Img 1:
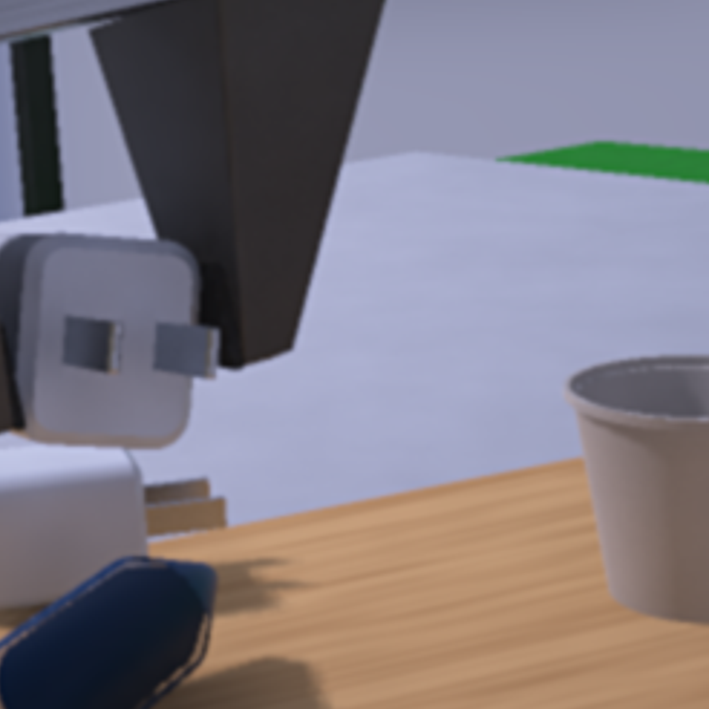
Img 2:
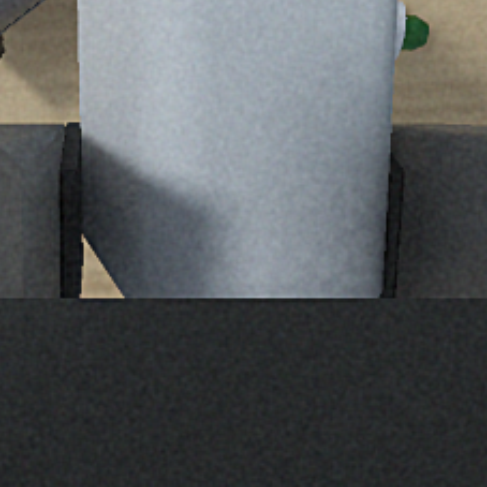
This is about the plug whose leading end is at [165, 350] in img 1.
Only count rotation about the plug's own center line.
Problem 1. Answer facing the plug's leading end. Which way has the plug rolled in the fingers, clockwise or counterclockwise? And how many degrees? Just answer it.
Clockwise, 18°
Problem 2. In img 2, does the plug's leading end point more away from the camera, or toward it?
Away
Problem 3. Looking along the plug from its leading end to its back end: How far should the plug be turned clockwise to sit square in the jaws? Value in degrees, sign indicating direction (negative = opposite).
-18
